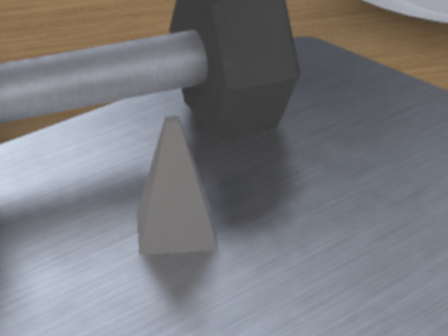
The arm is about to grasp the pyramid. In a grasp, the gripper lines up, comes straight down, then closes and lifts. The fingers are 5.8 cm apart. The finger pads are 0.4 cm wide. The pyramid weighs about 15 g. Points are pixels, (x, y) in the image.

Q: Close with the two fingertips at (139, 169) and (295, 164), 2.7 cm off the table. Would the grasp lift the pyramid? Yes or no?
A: Yes
